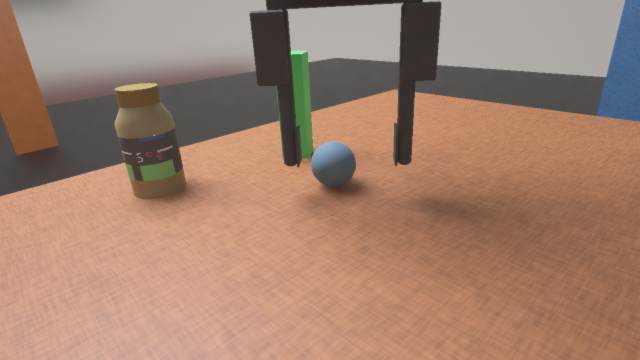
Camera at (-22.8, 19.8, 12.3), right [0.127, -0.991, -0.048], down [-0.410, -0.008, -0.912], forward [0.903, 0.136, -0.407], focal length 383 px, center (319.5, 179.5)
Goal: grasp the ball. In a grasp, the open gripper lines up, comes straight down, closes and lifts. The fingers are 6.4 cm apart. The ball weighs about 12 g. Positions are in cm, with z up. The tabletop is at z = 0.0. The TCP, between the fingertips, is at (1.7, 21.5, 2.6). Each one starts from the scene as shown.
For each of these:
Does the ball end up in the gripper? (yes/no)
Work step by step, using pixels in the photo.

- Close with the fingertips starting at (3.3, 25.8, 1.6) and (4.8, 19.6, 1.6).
Open fingertips: (291, 167) and (374, 159)
Their height above the table: 1.6 cm
Way in: clear.
The fingers overlap it by 1.8 cm from their tips.
Width at the pads: 3.3 cm
Once gripped, the pads press on it head-on.
Weight: about 12 g
Center of mass: (333, 164), 0.4 cm horizontally from the middle of where it's gripped
The pads can hold that.
Answer: yes

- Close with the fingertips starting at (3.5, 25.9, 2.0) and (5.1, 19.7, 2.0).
Open fingertips: (289, 160) and (373, 153)
Their height above the table: 2.0 cm
Way in: clear.
The fingers overlap it by 1.4 cm from their tips.
Width at the pads: 3.2 cm
Once gripped, the pads press on it about 10° from head-on.
Weight: about 12 g
Center of mass: (333, 164), 0.7 cm horizontally from the middle of where it's gripped
The pads can hold that.
Answer: yes
